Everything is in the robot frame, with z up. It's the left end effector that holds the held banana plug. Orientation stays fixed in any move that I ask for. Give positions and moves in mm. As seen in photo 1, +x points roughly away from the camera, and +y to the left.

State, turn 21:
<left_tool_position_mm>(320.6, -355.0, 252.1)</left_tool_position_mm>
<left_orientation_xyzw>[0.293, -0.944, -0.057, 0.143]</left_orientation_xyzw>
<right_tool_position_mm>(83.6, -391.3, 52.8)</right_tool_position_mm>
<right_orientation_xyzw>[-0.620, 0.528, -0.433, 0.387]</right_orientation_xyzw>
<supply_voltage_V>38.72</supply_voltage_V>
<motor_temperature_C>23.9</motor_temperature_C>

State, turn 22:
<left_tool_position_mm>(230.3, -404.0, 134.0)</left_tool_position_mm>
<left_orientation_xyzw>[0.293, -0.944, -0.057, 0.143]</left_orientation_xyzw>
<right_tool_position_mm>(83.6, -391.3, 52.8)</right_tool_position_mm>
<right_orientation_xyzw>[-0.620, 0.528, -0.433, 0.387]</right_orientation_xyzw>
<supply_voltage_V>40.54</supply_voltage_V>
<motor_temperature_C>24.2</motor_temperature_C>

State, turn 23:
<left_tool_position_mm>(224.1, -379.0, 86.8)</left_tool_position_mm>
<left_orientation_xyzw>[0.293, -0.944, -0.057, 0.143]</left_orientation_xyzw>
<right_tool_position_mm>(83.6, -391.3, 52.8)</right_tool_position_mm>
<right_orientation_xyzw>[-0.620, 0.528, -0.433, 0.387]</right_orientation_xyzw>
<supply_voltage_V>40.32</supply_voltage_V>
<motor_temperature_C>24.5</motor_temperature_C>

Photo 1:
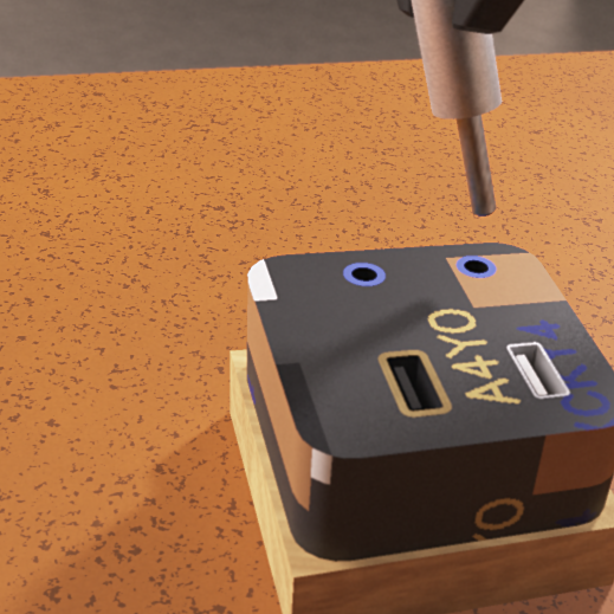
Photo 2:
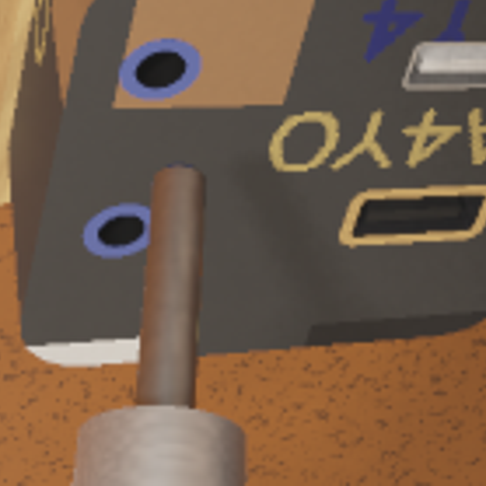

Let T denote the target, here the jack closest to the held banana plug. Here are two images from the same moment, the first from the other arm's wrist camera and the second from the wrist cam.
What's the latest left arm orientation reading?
[0.293, -0.944, -0.057, 0.143]
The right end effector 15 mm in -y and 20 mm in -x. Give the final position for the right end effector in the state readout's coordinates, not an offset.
(63.6, -406.3, 52.8)
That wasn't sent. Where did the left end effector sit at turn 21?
(320.6, -355.0, 252.1)
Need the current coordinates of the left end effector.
(224.1, -379.0, 86.8)
